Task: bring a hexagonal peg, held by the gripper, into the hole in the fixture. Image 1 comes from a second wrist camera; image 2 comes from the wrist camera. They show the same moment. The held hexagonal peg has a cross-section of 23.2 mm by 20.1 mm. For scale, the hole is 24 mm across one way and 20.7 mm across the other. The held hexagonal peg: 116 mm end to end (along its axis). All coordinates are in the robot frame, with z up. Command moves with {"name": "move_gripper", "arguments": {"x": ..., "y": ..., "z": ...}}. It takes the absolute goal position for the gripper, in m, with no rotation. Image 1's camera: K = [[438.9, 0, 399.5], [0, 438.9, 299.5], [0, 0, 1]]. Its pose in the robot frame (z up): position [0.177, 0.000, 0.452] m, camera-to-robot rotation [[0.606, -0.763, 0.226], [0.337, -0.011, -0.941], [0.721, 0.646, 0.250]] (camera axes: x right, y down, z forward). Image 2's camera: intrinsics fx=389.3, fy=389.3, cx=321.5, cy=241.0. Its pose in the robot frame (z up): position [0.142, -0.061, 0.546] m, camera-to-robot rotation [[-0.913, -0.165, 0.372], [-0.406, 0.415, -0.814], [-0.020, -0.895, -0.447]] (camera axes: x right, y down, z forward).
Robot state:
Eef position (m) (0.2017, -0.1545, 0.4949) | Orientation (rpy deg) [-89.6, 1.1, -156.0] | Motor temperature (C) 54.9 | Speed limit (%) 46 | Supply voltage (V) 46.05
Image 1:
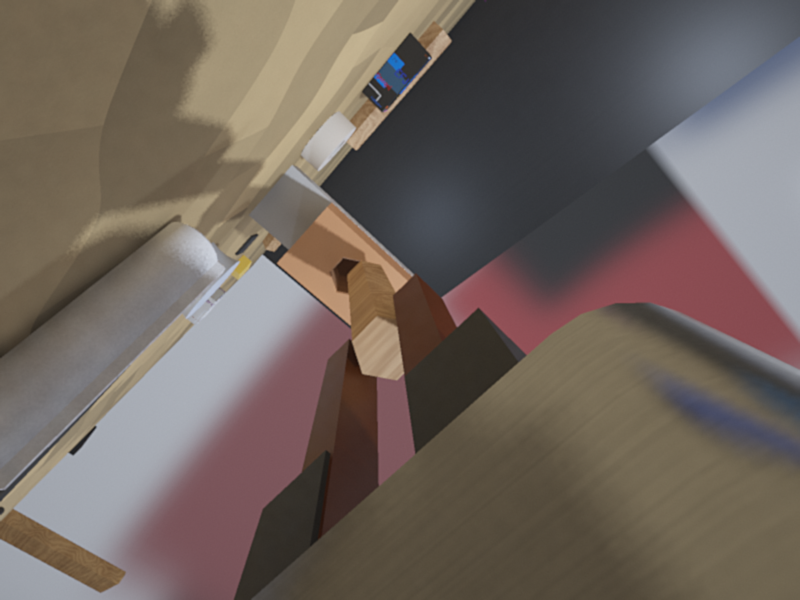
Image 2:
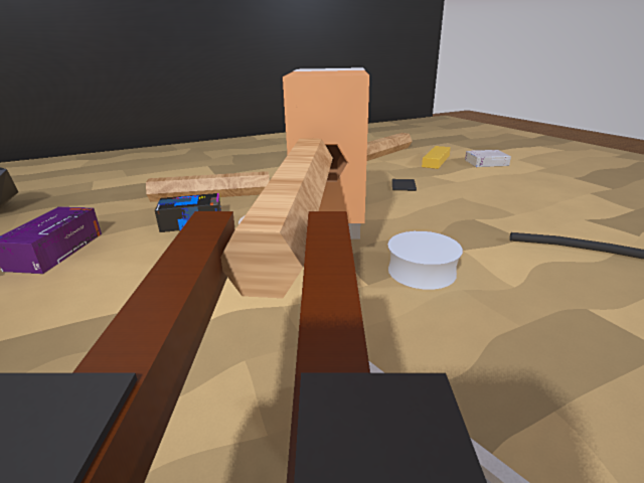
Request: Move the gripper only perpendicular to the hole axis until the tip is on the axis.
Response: {"name": "move_gripper", "arguments": {"x": 0.1944, "y": -0.1574, "z": 0.4883}}
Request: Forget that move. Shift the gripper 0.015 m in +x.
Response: {"name": "move_gripper", "arguments": {"x": 0.2167, "y": -0.1545, "z": 0.4949}}
